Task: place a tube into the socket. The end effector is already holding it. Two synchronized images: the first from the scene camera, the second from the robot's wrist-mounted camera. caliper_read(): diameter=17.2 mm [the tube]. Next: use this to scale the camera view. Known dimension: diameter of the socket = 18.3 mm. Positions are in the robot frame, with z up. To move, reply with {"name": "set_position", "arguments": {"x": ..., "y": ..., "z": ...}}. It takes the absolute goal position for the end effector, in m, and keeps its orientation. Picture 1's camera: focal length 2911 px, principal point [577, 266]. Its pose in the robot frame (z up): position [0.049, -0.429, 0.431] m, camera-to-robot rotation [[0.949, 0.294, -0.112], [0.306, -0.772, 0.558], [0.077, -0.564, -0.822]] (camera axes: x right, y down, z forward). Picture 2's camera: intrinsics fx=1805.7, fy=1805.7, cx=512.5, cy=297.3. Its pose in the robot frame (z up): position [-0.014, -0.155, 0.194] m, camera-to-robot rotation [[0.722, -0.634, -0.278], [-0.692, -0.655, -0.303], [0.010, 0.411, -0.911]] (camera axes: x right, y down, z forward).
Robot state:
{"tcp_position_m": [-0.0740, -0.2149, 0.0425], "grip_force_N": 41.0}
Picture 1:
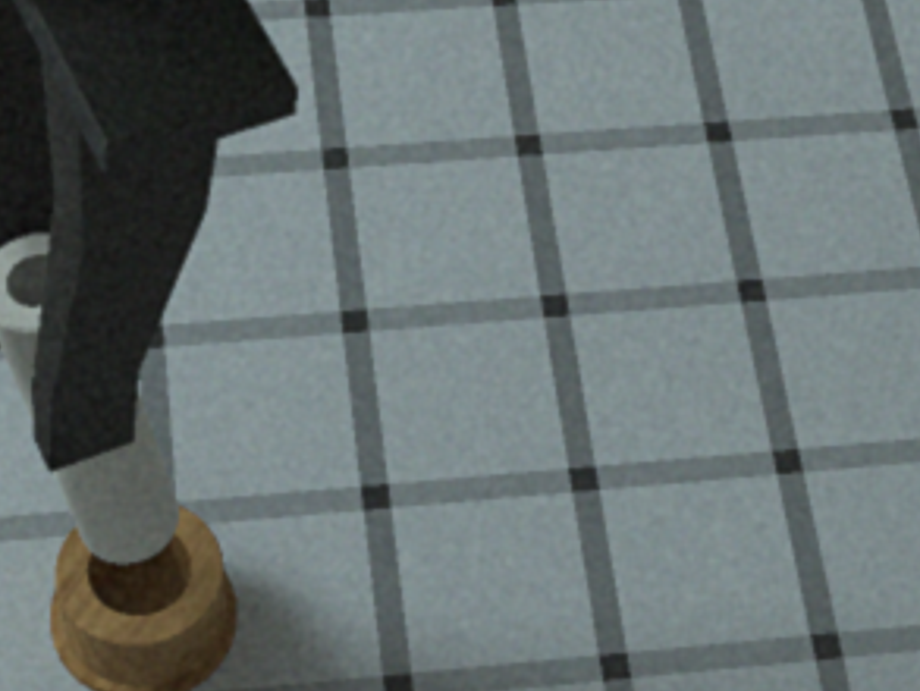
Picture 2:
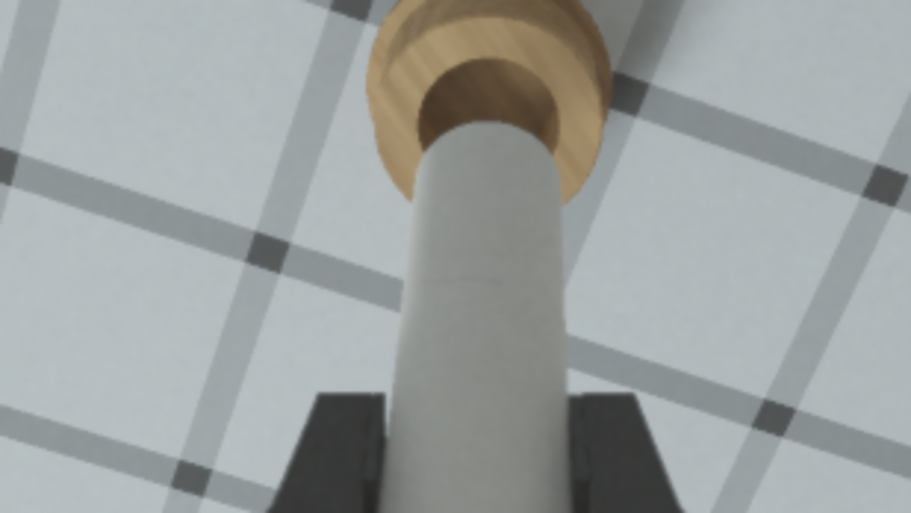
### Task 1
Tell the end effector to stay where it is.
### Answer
{"name": "set_position", "arguments": {"x": -0.0740, "y": -0.2149, "z": 0.0425}}
